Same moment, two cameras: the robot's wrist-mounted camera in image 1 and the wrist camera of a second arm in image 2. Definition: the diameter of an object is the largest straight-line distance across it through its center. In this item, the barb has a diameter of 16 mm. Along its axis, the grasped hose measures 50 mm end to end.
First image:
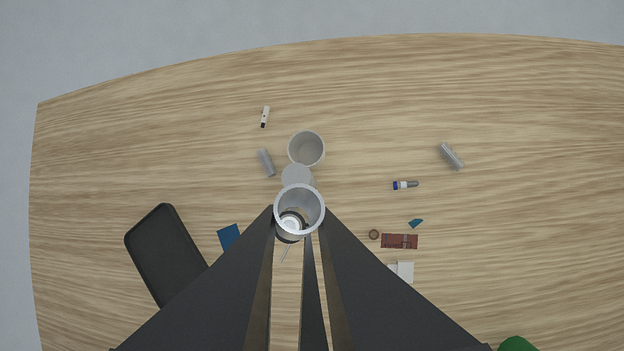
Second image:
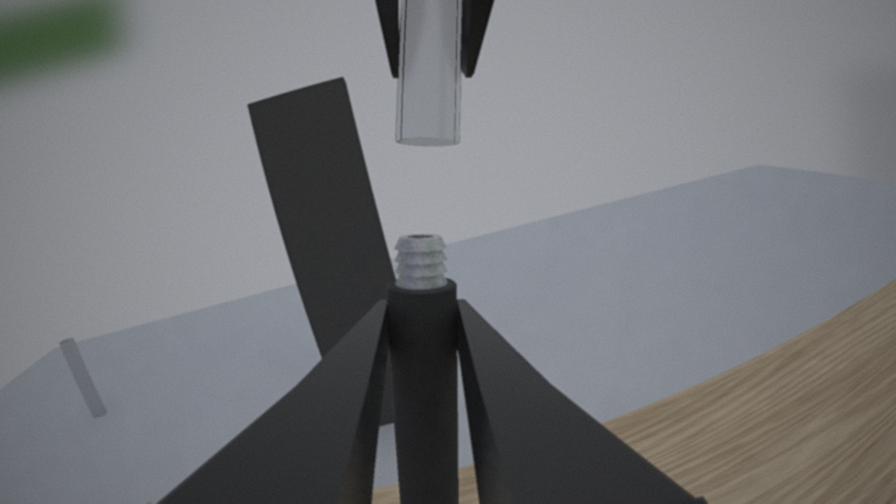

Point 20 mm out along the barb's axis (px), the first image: [288, 226]
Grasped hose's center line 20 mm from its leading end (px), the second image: [429, 78]
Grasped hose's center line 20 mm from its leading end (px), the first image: [295, 217]
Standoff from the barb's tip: 28.1 mm
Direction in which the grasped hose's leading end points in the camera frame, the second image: [-0.02, 1.00, 0.10]
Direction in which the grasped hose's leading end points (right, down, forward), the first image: [-0.10, 0.24, 0.97]
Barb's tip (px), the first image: [289, 226]
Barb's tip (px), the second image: [420, 236]
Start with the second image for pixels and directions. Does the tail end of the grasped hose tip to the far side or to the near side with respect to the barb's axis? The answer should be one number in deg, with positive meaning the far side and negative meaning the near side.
4
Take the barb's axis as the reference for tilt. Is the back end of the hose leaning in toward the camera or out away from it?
away
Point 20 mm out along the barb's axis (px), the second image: [418, 169]
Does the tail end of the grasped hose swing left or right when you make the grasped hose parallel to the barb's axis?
Left
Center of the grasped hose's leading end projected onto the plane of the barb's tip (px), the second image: [429, 235]
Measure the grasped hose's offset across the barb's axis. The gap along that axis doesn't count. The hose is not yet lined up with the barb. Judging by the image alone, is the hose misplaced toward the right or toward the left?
Toward the right
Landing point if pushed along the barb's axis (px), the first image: [293, 223]
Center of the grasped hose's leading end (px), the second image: [427, 142]
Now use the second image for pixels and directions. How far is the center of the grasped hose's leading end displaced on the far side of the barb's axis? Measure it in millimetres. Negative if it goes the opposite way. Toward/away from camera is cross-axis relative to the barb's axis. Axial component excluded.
2.0
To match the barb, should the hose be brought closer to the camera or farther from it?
Closer
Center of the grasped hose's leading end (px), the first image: [293, 222]
